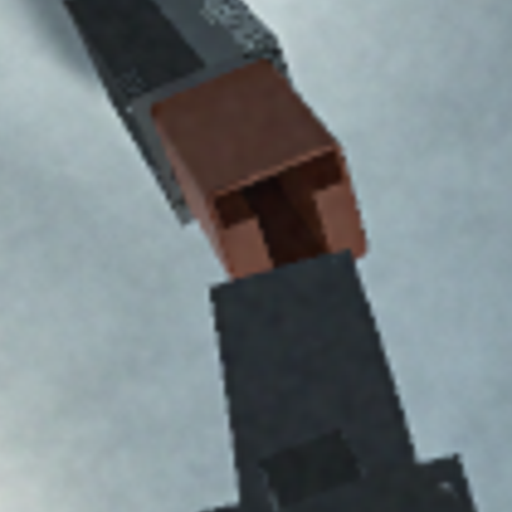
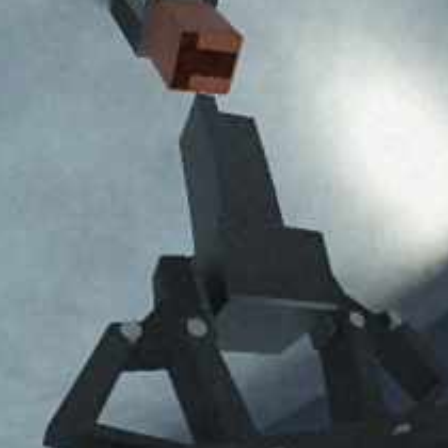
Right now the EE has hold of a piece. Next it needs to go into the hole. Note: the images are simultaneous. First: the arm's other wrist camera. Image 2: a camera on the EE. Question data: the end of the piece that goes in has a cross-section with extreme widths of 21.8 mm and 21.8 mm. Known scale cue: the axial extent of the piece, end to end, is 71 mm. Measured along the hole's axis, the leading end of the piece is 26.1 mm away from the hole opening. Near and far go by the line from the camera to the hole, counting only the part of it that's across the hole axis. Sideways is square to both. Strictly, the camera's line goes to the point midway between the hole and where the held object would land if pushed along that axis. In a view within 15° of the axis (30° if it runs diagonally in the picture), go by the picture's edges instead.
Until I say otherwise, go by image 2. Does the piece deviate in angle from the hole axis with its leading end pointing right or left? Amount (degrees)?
Right, 12°
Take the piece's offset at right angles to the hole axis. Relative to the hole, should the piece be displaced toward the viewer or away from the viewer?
Toward the viewer
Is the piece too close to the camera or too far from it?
Too far
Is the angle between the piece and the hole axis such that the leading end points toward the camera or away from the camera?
Toward
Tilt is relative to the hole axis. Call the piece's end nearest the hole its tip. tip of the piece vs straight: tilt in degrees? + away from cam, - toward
-3°
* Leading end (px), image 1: [296, 326]
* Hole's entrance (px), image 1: [291, 226]
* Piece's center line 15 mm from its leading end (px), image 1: [311, 389]
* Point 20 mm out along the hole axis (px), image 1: [336, 297]
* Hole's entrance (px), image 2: [205, 63]
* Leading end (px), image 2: [218, 123]
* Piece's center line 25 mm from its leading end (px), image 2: [233, 183]
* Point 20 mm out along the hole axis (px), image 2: [226, 91]
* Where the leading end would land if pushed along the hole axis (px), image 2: [192, 83]
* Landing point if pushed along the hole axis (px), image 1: [241, 230]
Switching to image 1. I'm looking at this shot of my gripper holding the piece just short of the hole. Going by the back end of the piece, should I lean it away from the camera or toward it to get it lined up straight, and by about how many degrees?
Away from the camera, 9°
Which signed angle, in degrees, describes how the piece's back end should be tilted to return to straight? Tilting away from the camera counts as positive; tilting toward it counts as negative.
+9°
